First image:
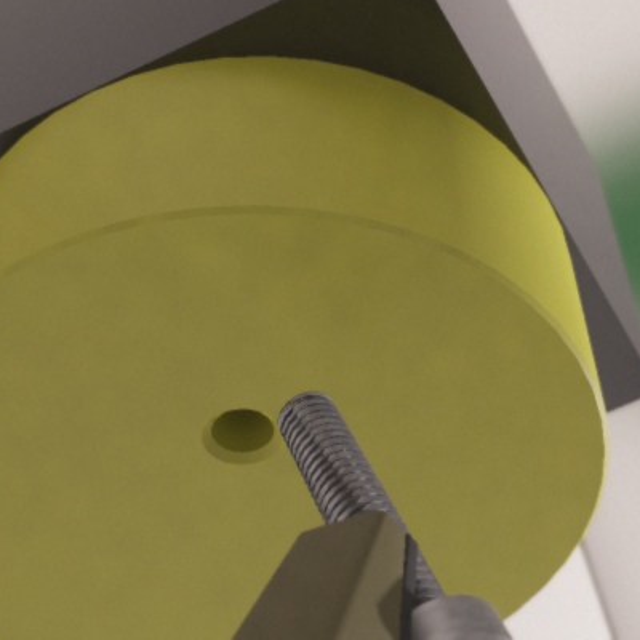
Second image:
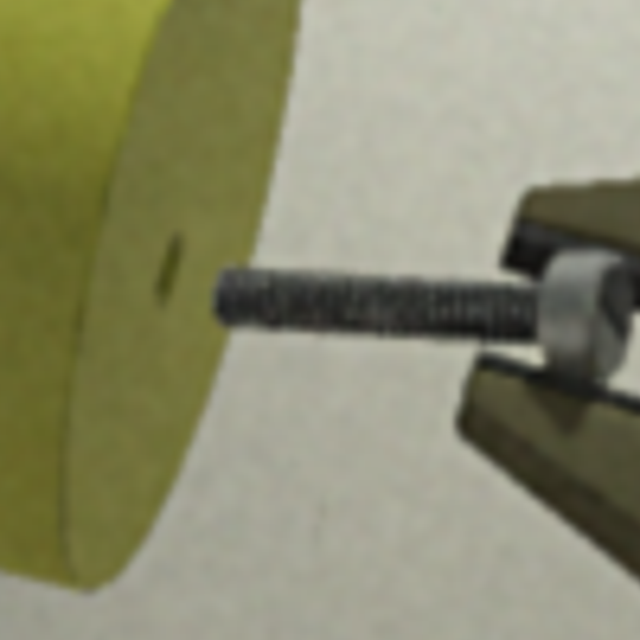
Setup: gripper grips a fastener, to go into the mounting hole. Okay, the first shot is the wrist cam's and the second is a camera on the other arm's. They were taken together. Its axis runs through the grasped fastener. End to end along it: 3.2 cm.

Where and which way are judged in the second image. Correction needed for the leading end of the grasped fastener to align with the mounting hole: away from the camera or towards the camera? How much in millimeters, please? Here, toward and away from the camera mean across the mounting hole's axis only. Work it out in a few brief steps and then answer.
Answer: The second image: tip at [225, 297], mounting hole at [169, 271]
The first image: tip at [305, 415], mounting hole at [242, 437]
Let g be the gap along the axis, d the offset away from the second image's camera, and s the offset downward in the second image
s ≈ 0.9 mm
In the second image it looks 4.7 mm out along the axis: 0.98 g + 0.2 d = 4.7
In the first image it looks 4.9 mm across the axis (right is positive): -0.51 d - 0.86 s = 4.9
Solving: g = 7.1 mm, d = -11.1 mm
Final answer: 11.1 mm away
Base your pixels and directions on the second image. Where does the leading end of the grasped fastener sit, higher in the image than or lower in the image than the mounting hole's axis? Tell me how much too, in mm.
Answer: 0.9 mm lower
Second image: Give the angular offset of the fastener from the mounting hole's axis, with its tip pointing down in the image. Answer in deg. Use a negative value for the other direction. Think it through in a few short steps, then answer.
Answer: Tip at [225, 297]
30 mm back along its center line: [586, 317]
If it were straight, that would be at [601, 388]
The difference has a component of 64.2 px up in the image
At about 13.35 px/mm, that's 64.2 / 13.35 = 4.8 mm
Its rear end leans asin(4.8 / 30) = 9° that way, so its tip points down in the image
Final answer: +9
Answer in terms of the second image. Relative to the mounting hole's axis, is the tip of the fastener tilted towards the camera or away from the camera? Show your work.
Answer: If it were straight, the fastener would be seen about 80° from end-on
It's seen about 61° from end-on
Its rear end leans 80 - 61 = 19° towards the camera, so its tip points away from the camera
Final answer: away
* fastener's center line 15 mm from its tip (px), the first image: [367, 528]
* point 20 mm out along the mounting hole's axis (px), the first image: [224, 628]
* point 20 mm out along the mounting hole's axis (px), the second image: [405, 328]
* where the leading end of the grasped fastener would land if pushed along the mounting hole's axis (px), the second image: [138, 276]
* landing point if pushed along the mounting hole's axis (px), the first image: [308, 356]
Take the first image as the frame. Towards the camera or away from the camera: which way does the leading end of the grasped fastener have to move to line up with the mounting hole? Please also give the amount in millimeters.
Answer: 10.0 mm away
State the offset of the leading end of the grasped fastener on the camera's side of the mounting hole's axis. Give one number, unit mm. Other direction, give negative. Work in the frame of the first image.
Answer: +10.0
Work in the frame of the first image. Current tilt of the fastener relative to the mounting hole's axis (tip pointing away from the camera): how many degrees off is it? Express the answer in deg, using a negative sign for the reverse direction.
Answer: +11
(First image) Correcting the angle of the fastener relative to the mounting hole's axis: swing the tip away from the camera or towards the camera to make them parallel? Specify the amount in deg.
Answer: 11° towards
